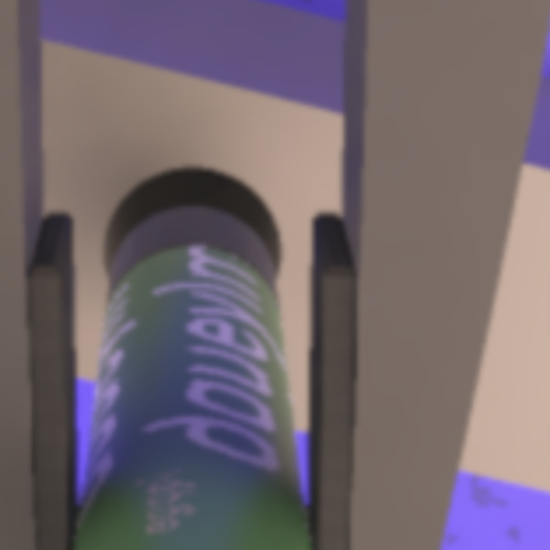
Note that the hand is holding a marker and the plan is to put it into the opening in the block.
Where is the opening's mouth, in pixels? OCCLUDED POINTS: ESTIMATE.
(192, 253)

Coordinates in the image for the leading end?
(192, 283)

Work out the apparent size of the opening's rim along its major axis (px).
179

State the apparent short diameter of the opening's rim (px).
169

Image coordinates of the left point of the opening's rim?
(103, 254)

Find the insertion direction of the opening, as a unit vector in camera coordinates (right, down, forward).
[0.00, -0.42, 0.91]

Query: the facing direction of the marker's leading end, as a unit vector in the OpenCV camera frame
[0.00, -0.42, 0.91]

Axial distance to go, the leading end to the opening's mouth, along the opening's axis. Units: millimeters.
8.1 mm

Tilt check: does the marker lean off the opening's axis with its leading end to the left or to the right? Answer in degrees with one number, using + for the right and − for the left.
0

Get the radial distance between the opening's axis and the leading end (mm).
0.1
